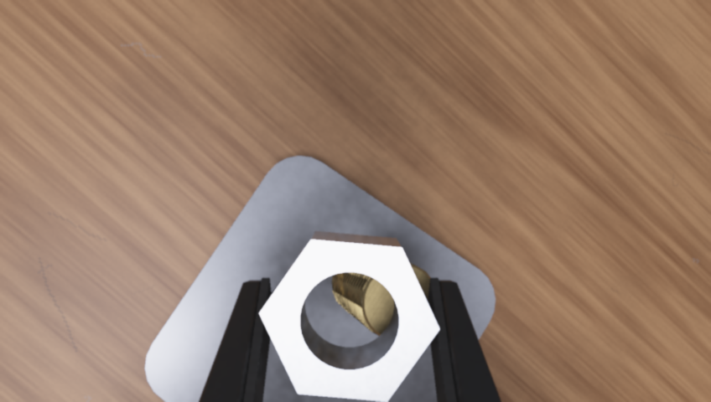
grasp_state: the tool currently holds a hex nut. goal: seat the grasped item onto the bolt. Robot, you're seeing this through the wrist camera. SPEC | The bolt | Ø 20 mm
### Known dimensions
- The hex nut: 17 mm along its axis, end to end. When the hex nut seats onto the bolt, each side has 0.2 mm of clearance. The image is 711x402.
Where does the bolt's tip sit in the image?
(401, 302)
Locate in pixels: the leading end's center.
(349, 303)
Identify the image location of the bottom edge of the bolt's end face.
(401, 340)
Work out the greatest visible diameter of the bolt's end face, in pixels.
75 px
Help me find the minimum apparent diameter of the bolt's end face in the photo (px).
72 px
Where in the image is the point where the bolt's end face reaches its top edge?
(401, 265)
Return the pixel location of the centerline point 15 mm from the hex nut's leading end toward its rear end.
(349, 318)
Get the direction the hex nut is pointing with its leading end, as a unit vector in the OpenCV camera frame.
[0.00, -0.06, 1.00]
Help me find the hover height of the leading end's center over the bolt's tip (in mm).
5.4 mm
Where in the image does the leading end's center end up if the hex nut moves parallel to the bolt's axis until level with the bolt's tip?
(345, 300)
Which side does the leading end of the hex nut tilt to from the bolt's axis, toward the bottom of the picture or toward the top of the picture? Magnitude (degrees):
Up, 5 degrees
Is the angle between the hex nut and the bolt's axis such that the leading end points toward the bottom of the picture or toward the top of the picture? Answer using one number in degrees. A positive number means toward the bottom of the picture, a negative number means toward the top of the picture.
-5
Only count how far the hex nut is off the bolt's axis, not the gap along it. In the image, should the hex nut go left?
No
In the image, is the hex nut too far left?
Yes
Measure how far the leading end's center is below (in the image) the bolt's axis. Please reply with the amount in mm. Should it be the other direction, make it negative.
-0.9
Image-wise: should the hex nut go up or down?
Down
